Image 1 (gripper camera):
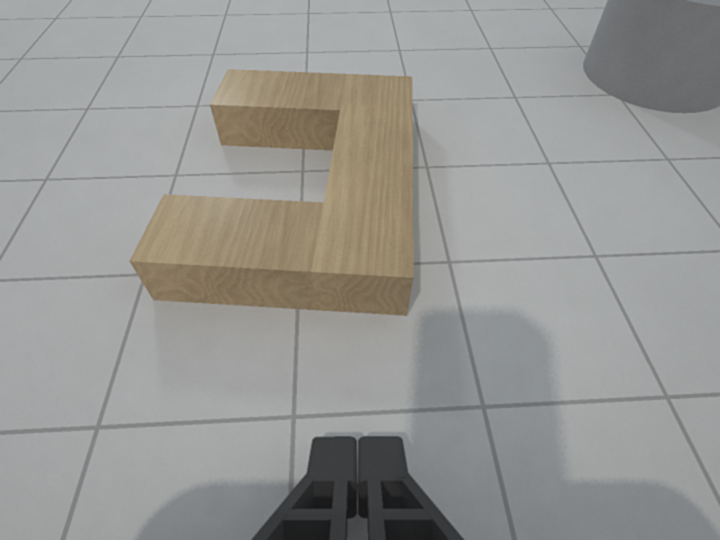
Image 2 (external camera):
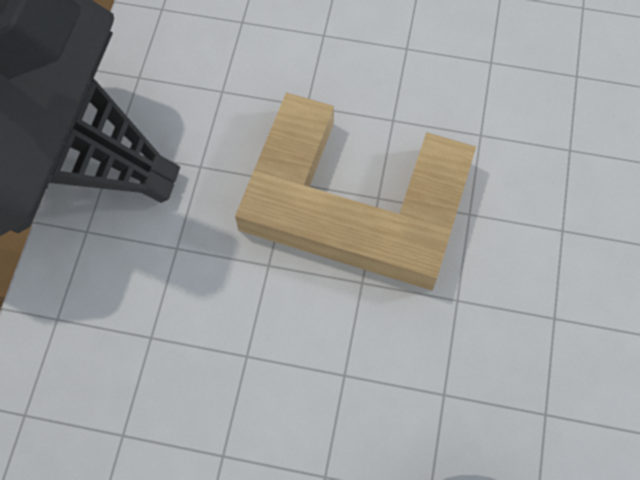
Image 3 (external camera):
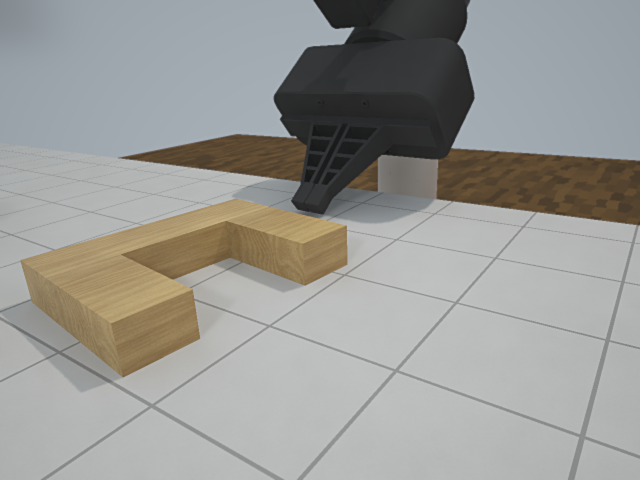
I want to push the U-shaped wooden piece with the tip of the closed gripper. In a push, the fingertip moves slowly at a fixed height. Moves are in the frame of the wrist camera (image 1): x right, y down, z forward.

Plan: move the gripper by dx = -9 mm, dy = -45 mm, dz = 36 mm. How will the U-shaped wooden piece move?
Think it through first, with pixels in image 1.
The push goes from (357, 454) to (329, 264).
In image 1, it goes mostly up.
The center of mass is at (319, 172). Projected to the push's height, it's at (320, 182).
The push's line passes through the center of mass.
Pushing up, through the center of mass, slides it with almost no turn.
Answer: It slides along with almost no turn.

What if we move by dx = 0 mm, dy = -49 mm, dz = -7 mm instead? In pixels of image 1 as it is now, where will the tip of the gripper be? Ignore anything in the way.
(357, 244)
